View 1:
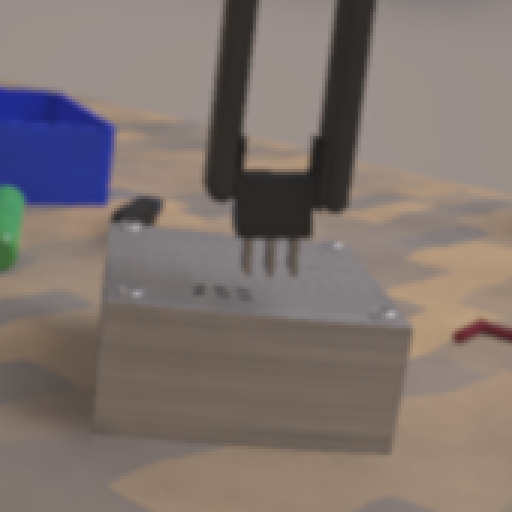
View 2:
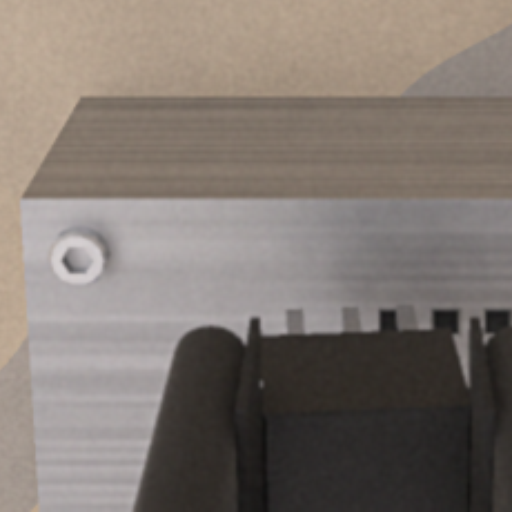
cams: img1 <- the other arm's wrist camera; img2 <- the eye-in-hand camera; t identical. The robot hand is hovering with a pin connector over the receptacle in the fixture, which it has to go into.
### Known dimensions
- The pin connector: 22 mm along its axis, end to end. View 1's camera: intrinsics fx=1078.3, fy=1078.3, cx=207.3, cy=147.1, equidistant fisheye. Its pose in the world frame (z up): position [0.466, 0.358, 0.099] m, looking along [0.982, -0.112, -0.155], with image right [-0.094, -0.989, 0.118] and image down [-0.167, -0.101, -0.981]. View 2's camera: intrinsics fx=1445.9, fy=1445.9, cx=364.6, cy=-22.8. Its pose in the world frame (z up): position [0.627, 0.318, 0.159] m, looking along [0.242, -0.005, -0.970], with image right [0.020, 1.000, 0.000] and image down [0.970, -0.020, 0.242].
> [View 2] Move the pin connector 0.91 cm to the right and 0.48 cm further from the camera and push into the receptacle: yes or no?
No. Swing the pin connector's rear end 4° to the left, pivoting on its tip. Then make that move, and push it straight in.
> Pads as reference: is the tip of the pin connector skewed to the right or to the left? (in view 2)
left
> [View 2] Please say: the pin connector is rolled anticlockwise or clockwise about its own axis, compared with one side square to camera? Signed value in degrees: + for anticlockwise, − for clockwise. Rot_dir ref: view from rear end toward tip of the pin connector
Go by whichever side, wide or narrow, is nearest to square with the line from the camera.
-7
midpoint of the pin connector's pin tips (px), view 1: (268, 272)
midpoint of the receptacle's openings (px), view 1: (221, 291)
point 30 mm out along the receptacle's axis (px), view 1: (238, 160)
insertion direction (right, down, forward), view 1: [-0.12, 0.98, 0.16]
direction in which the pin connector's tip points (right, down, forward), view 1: [-0.04, 0.99, 0.17]
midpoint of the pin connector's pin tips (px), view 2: (349, 339)
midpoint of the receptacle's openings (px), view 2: (445, 346)
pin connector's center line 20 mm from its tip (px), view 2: (366, 461)
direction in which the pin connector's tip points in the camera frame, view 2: [-0.08, -0.24, 0.97]
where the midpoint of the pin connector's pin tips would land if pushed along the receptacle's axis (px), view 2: (350, 306)
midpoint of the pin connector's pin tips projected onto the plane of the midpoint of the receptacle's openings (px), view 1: (264, 301)
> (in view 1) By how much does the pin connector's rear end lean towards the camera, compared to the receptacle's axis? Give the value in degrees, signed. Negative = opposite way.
1
